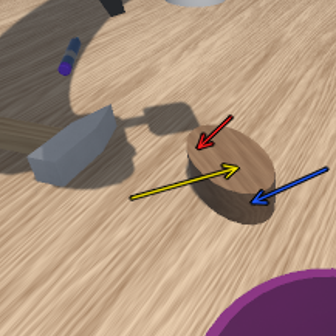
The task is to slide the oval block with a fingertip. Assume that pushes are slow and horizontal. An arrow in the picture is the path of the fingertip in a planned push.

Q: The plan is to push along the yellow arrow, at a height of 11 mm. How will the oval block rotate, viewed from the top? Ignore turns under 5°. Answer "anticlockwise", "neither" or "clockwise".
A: clockwise
